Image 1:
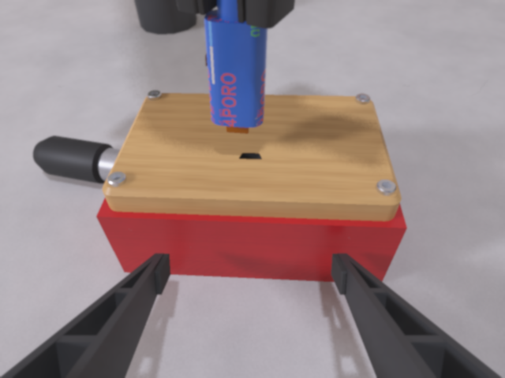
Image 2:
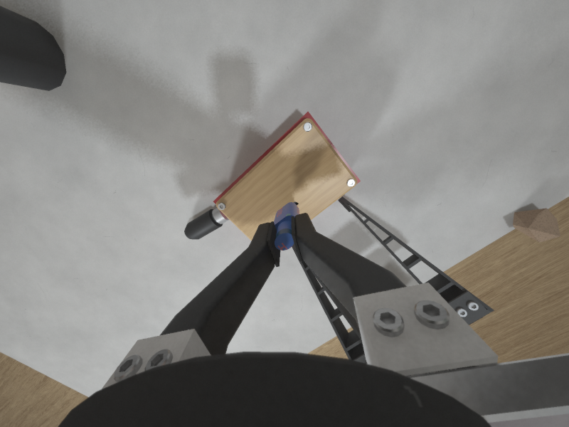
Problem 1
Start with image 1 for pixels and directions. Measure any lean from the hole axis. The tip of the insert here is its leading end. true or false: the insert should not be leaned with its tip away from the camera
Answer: false
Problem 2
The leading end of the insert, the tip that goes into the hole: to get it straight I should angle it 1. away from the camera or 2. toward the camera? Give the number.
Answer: 1
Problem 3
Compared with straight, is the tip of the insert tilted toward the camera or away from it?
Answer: The tip is tilted 3° toward the camera.
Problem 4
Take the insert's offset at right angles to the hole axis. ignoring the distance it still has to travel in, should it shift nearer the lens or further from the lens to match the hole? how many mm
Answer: nearer the lens, 2.5 mm
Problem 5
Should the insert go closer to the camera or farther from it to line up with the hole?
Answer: Closer
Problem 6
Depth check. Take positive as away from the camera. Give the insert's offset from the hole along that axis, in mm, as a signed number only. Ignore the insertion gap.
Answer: +2.5
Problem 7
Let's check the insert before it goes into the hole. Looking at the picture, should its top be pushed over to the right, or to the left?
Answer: Left
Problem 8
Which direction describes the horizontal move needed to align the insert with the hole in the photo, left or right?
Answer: Right
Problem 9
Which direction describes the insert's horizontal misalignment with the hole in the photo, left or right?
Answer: Left
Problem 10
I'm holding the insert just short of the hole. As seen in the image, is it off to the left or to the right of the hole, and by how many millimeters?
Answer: To the left, 4.2 mm
